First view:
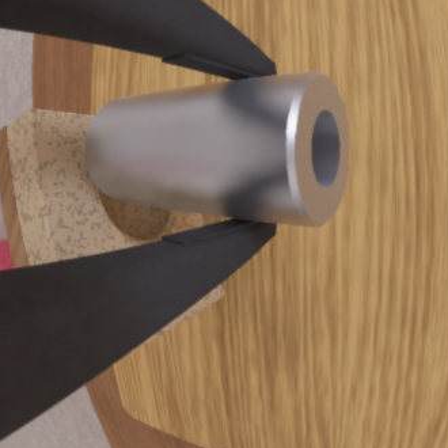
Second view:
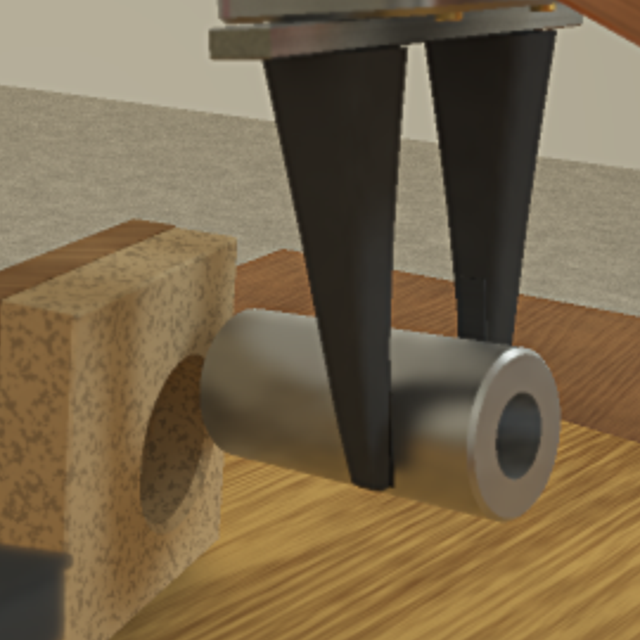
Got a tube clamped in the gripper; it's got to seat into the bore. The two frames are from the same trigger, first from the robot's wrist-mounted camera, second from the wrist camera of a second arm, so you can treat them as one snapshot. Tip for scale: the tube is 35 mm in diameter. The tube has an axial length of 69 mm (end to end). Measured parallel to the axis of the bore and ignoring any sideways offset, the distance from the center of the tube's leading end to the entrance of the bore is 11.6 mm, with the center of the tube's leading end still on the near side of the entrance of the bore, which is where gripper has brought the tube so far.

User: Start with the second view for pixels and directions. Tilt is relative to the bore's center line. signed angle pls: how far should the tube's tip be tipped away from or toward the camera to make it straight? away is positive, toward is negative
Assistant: -19°
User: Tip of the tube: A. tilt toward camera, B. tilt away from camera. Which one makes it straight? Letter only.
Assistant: A
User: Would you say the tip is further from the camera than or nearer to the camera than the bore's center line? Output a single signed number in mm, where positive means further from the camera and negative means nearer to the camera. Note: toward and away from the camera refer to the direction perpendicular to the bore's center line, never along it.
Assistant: +5.6
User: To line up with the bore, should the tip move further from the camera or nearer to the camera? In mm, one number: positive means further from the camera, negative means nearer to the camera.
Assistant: -5.6
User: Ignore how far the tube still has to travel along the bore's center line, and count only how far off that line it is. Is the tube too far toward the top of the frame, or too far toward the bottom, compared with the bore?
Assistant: Too far toward the top
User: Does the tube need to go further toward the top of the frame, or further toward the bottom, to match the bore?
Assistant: Further toward the bottom
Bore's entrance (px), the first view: (141, 188)
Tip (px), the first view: (128, 149)
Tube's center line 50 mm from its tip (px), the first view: (253, 149)
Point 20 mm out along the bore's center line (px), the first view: (180, 174)
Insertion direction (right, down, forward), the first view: [-0.88, 0.30, 0.37]
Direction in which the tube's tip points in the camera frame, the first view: [-0.87, 0.00, 0.50]
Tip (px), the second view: (249, 382)
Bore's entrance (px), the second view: (180, 444)
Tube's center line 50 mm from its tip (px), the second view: (434, 419)
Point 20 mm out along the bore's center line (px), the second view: (260, 463)
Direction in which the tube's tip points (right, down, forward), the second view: [-0.67, -0.05, 0.74]
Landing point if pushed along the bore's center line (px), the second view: (204, 373)
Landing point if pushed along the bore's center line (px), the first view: (107, 159)
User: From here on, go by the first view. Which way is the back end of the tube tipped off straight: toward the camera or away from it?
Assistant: The back end is tipped toward the camera.
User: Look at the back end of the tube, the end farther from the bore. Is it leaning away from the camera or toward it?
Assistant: Toward it
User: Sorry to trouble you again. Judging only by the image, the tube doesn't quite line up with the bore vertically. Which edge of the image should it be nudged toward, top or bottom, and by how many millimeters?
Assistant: Bottom, 14.7 mm
